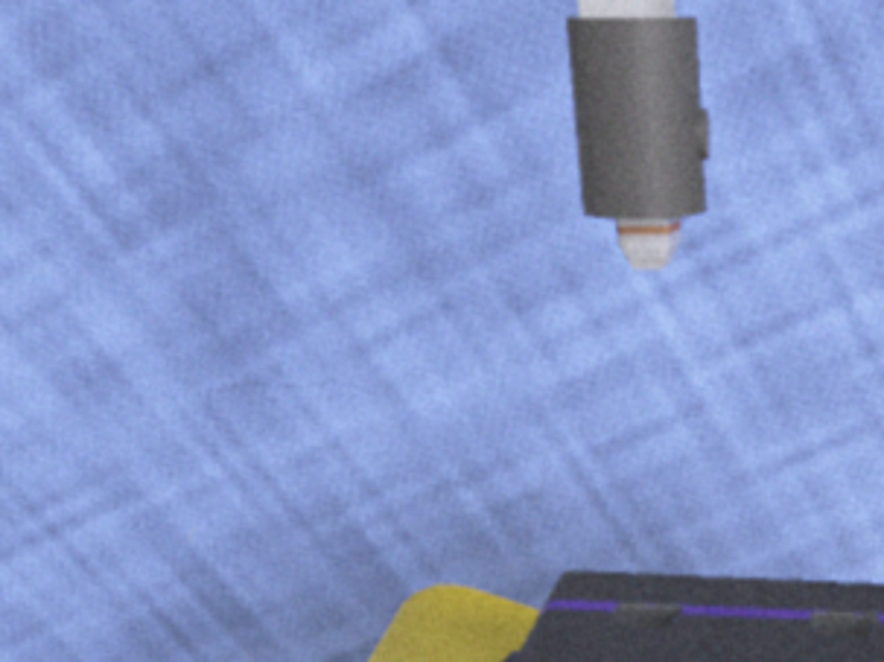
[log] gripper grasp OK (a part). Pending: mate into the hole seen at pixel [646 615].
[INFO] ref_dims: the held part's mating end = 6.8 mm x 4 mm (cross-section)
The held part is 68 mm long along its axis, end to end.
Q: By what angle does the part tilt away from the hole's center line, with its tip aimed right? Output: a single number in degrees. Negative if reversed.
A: 1.5
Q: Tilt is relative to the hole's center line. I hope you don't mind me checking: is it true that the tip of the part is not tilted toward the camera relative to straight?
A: No
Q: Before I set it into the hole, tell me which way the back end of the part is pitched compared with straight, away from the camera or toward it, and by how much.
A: Away from the camera by 2.5°
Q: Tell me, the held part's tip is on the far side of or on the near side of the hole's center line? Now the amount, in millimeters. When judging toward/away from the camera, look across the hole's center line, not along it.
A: far side, 10.4 mm
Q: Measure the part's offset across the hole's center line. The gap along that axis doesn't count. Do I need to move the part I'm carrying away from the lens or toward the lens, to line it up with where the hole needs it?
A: I need to move it toward the lens.
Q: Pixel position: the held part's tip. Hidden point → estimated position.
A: (648, 267)
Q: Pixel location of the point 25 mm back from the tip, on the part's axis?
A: (631, 10)
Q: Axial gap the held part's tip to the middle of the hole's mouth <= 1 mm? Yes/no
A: no
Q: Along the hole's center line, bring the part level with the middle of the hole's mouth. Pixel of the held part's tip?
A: (661, 570)
